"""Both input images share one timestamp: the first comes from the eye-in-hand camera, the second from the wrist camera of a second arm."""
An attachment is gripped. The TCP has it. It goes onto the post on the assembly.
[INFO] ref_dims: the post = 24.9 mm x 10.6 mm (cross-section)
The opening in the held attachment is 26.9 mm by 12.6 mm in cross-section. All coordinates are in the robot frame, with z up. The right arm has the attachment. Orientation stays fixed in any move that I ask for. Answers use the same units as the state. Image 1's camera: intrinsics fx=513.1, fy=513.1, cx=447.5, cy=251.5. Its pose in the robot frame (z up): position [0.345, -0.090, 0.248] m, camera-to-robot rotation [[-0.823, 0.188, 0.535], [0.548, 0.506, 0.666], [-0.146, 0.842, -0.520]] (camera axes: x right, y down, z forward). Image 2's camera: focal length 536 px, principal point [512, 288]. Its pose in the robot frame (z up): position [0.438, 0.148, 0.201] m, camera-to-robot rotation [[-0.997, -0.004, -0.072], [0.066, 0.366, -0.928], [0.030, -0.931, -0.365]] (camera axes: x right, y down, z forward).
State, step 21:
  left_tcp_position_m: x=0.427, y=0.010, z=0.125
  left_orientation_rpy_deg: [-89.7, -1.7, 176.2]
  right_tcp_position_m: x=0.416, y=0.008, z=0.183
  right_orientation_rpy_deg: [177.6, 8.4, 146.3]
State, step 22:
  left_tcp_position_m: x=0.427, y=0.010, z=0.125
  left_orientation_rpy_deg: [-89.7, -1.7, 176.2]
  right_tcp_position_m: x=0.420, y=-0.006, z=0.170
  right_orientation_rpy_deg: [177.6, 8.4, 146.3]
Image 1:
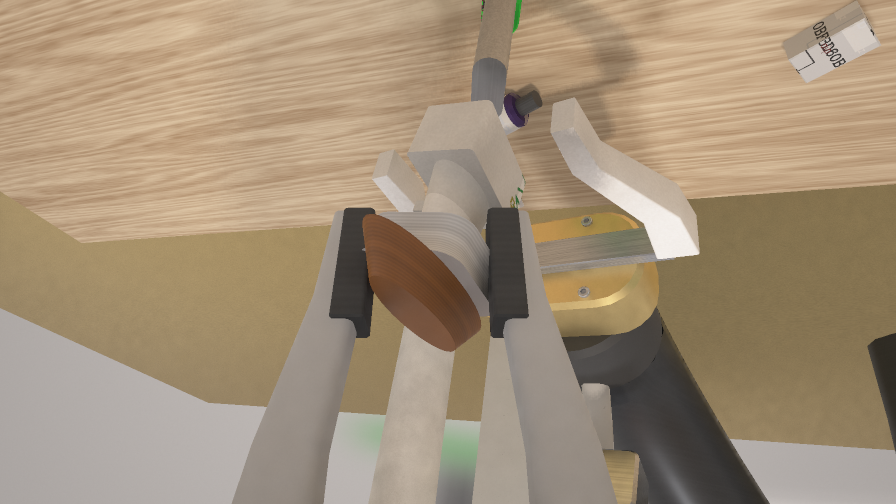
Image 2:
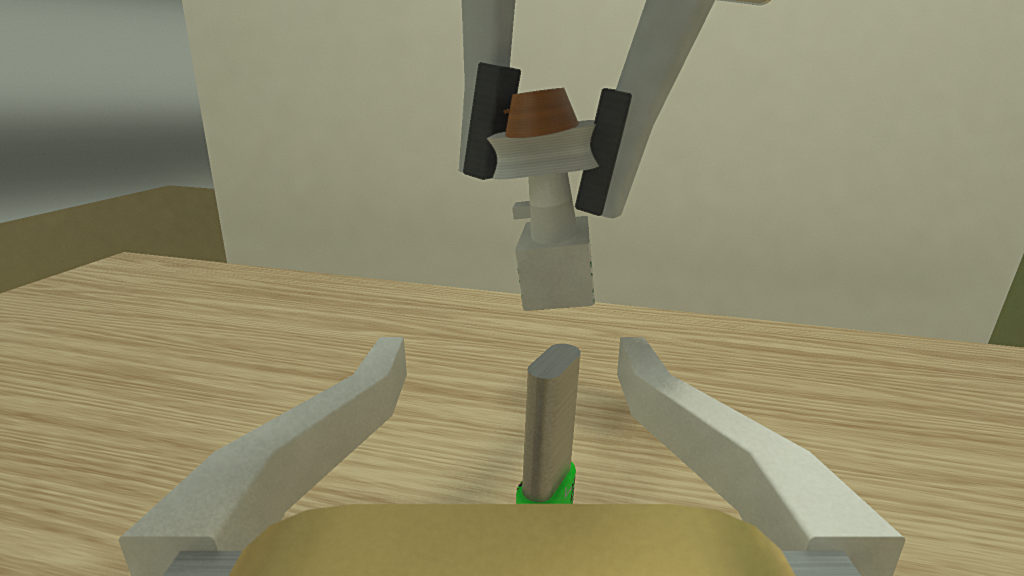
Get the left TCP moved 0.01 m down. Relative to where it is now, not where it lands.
x=0.000, y=0.000, z=-0.010
